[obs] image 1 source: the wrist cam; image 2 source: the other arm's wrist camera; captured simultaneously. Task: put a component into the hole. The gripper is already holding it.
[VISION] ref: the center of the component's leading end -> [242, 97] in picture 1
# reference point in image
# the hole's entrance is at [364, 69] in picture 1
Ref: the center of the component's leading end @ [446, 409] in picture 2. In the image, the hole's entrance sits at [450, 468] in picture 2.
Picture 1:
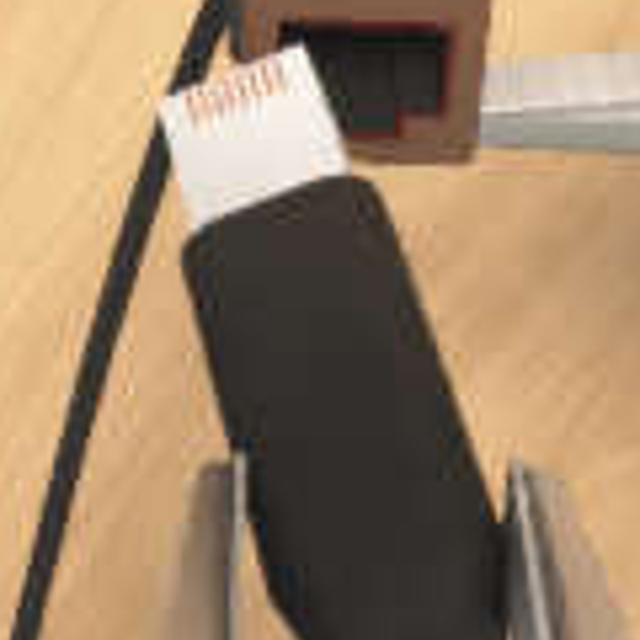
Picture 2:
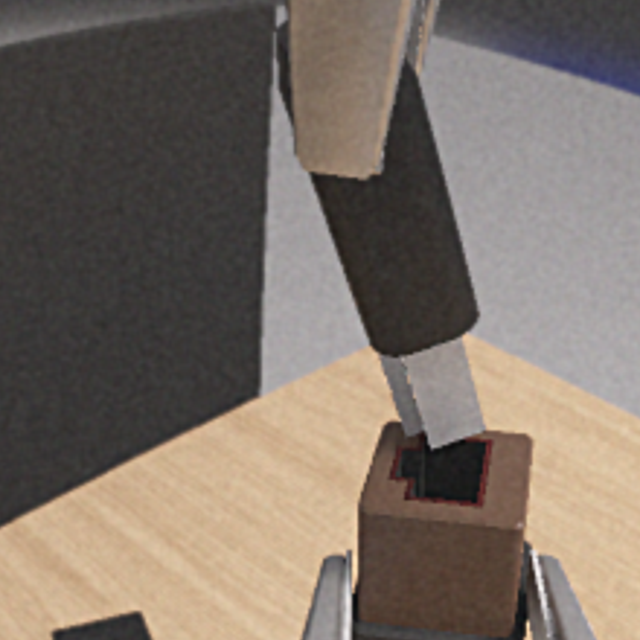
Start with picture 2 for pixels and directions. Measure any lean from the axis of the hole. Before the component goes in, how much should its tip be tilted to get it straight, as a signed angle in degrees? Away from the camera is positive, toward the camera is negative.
-13°

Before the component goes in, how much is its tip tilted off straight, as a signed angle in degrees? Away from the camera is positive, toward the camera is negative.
+13°

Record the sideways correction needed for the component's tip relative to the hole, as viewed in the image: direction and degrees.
Left, 14°

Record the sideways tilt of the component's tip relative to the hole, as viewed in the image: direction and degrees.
Right, 14°

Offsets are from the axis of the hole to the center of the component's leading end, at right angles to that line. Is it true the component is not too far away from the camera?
No

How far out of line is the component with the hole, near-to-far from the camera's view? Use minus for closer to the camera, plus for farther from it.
+9.3 mm

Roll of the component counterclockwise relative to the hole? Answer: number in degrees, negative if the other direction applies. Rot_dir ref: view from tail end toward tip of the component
+21

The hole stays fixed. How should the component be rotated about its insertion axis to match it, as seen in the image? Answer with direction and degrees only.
clockwise 21 degrees

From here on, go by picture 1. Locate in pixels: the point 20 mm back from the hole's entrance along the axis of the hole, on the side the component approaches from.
[375, 220]

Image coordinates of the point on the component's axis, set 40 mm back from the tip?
[380, 538]

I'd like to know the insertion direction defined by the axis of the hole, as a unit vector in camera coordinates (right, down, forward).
[0.00, -0.69, 0.73]

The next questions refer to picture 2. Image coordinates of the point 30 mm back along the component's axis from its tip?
[381, 195]

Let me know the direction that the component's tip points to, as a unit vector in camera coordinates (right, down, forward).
[0.26, 0.62, 0.74]

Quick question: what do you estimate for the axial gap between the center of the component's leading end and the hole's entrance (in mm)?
2.0 mm

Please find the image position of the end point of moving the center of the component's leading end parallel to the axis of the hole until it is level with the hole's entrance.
[445, 424]

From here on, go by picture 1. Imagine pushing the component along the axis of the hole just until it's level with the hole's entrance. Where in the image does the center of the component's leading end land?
[243, 84]
